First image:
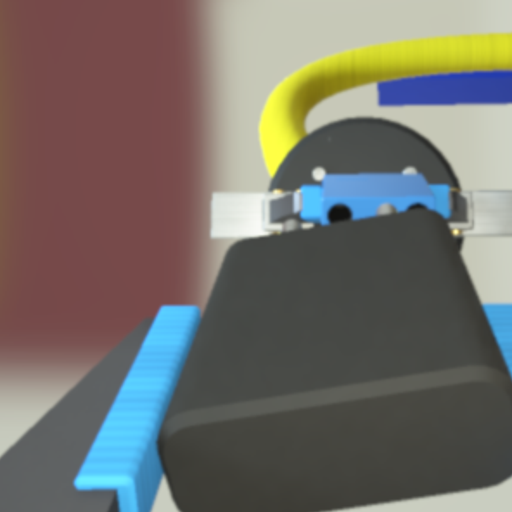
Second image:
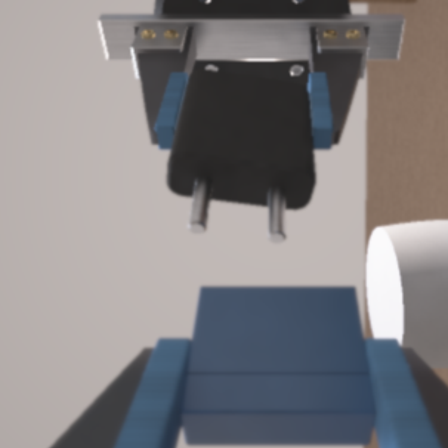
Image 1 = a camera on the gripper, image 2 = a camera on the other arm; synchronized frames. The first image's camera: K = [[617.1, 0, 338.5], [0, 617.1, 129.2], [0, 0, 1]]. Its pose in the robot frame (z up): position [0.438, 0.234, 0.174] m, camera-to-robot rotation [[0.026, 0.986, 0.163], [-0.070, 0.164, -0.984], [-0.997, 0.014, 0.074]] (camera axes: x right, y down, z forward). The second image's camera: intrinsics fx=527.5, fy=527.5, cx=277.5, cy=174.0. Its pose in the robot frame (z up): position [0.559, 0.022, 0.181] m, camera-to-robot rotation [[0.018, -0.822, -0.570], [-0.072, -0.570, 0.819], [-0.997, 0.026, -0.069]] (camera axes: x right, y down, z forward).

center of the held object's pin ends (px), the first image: (339, 220)
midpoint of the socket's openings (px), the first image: (378, 215)
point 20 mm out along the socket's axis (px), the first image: (384, 243)
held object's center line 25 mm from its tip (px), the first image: (340, 285)
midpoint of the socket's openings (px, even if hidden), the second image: (277, 301)
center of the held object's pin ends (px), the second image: (237, 233)
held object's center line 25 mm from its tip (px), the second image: (242, 165)
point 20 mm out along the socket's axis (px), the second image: (277, 230)
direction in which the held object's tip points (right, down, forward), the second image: [0.00, 0.66, -0.75]
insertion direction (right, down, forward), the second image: [0.00, 0.57, -0.82]
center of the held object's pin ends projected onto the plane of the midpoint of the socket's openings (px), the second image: (228, 328)
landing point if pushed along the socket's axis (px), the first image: (339, 185)
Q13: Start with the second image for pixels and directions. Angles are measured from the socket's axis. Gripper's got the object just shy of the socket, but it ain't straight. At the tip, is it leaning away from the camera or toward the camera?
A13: Away
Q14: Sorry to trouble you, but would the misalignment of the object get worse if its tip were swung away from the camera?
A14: Yes
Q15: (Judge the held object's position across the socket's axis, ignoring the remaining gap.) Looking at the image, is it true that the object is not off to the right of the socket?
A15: Yes
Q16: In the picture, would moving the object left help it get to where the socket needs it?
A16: No
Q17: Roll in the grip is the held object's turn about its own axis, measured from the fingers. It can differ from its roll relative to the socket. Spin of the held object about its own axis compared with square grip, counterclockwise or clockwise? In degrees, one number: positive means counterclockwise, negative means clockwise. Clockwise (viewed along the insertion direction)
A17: 10.1
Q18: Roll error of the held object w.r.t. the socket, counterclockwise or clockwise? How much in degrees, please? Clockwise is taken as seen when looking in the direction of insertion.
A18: 10.1° counterclockwise
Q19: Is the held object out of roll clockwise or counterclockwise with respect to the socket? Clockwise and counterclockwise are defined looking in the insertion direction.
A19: counterclockwise
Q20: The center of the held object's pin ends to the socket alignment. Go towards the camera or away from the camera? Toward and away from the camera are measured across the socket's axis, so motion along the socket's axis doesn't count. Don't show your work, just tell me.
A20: towards
